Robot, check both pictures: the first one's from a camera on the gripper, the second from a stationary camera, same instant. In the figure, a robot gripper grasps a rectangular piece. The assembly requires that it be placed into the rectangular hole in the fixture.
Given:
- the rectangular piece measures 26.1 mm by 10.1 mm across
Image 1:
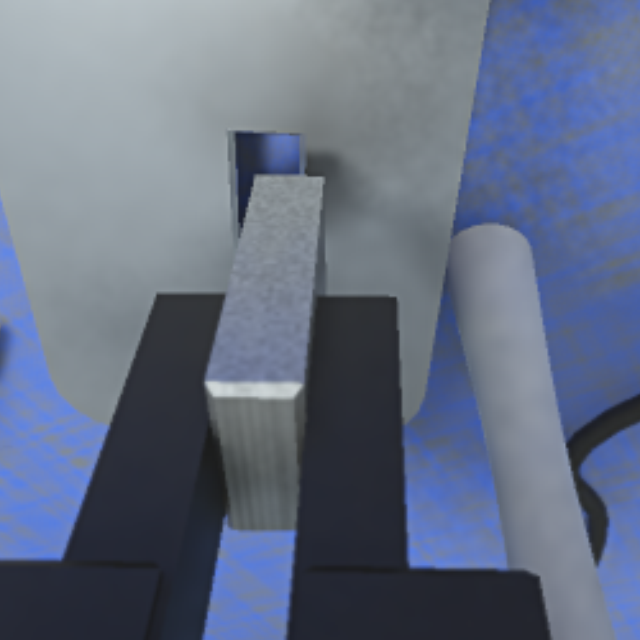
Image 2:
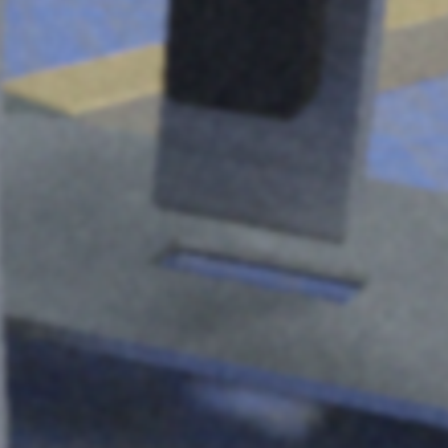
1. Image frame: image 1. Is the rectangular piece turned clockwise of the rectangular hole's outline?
No.

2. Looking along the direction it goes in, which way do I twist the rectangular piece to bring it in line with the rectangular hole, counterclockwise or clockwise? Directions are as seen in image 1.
Twist it 3° clockwise.

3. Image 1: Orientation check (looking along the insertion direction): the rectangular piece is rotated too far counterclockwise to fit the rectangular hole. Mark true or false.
True

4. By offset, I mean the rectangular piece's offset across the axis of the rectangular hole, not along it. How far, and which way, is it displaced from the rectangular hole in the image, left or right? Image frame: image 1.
5 mm right
